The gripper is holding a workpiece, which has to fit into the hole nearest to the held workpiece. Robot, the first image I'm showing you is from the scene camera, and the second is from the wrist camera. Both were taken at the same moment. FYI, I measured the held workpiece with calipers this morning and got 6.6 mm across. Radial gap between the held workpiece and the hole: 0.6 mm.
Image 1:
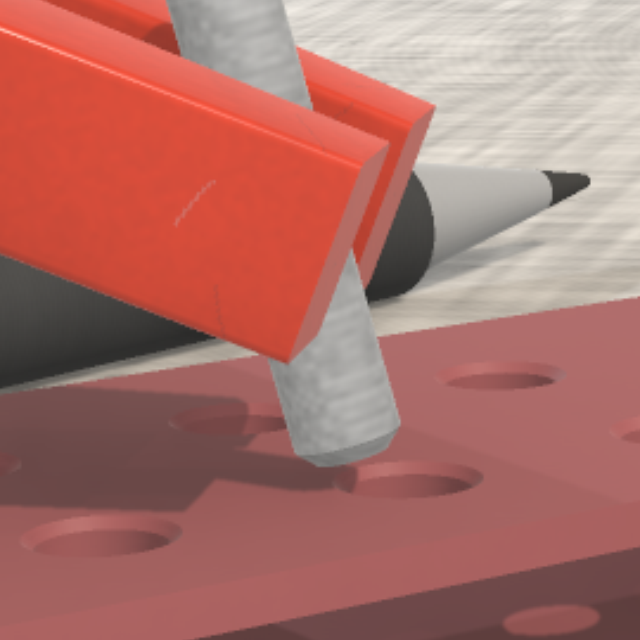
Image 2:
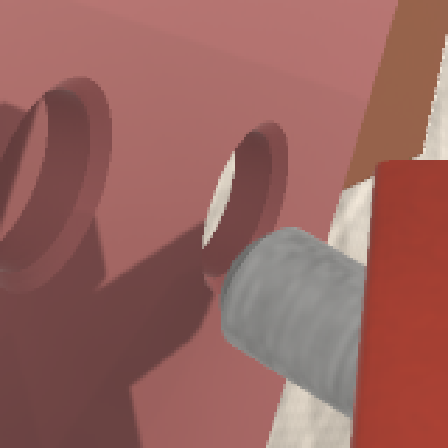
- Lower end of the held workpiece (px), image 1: [352, 455]
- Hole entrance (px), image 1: [408, 479]
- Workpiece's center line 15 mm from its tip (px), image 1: [285, 217]
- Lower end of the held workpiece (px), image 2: [250, 276]
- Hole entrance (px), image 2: [247, 207]
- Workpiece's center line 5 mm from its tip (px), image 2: [325, 321]
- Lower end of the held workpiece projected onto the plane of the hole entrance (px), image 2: [220, 267]
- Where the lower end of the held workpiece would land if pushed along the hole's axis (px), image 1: [353, 483]
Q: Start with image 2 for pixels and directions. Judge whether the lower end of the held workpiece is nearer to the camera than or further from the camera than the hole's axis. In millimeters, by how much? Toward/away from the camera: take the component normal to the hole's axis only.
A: 0.9 mm nearer
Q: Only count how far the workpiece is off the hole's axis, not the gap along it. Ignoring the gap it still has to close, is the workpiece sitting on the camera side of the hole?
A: Yes
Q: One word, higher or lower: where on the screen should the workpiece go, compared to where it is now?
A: higher
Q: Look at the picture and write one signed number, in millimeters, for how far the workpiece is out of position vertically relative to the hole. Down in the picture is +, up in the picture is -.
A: +3.2 mm
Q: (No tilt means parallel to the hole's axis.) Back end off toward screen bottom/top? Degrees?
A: Toward screen bottom, 11°
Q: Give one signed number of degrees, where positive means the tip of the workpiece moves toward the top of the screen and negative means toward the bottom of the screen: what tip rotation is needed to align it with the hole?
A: -11
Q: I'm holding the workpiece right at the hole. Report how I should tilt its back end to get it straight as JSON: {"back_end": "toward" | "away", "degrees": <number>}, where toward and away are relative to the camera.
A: {"back_end": "away", "degrees": 10}
